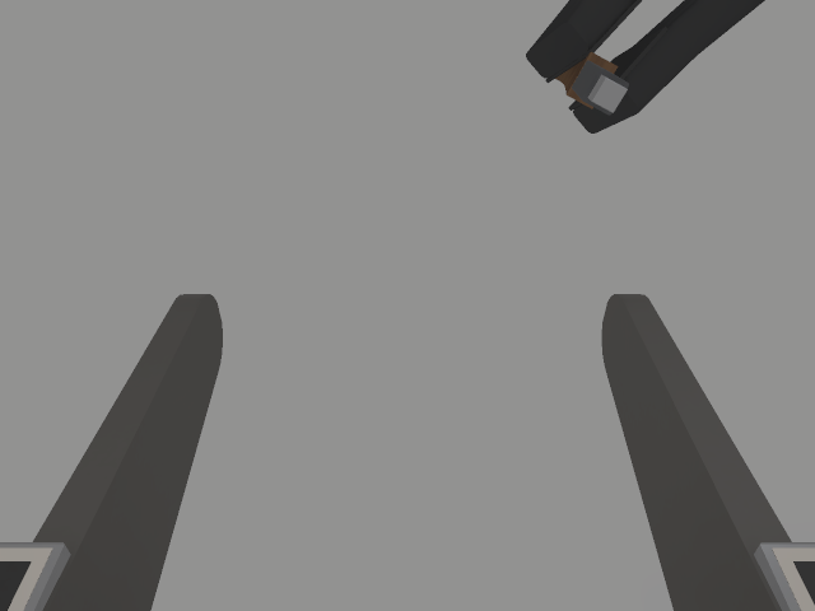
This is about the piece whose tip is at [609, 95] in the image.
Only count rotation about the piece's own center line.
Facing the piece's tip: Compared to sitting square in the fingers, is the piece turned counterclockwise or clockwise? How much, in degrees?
Counterclockwise, 20°
